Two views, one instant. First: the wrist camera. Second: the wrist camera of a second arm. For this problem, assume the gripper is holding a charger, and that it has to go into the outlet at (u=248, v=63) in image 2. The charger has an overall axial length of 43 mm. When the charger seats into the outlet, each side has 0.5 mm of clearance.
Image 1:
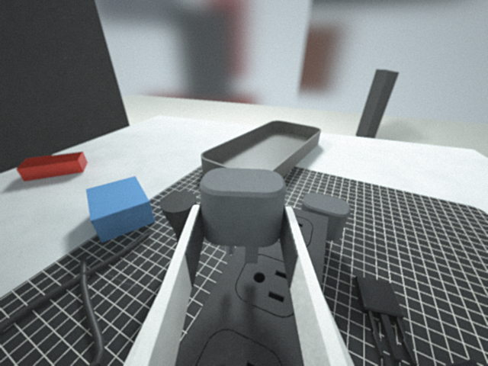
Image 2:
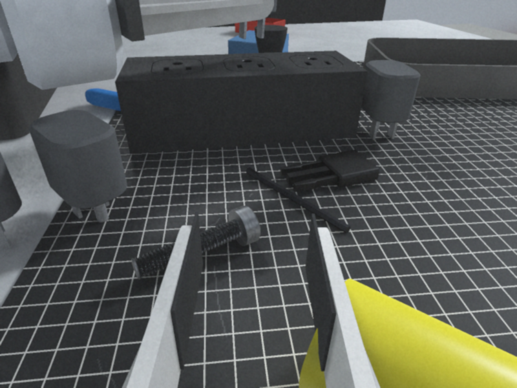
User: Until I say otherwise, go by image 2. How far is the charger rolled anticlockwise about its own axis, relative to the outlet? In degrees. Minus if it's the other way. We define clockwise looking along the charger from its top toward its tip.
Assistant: 21

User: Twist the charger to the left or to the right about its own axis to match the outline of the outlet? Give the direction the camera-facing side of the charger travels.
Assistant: left

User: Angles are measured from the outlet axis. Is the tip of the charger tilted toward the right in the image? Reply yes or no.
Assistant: no

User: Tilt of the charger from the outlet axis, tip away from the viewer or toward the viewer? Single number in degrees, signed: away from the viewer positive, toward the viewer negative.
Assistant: -2

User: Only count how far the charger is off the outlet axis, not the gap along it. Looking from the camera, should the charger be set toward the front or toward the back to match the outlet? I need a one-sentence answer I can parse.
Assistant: It should be set toward the front.

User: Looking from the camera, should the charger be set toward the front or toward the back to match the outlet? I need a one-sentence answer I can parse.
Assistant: It should be set toward the front.
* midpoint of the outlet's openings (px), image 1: [269, 281]
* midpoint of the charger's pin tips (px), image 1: [241, 252]
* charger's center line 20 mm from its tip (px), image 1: [242, 222]
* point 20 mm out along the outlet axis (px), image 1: [273, 256]
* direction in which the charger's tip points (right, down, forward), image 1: [-0.03, 0.88, 0.47]
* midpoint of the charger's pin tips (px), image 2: [247, 36]
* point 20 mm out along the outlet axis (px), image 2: [248, 28]
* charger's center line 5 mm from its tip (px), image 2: [247, 28]
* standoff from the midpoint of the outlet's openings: 12.1 mm
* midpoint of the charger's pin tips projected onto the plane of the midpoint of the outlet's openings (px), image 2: [247, 56]
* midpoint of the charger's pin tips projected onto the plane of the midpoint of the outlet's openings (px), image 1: [241, 267]

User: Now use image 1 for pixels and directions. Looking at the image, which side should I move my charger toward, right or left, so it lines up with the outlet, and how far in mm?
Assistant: Right, 16.0 mm

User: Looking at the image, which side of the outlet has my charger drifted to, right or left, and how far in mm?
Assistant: Left, 16.0 mm

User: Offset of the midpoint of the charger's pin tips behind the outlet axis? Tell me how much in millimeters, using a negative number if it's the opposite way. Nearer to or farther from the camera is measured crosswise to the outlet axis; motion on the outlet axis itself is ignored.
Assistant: 6.6
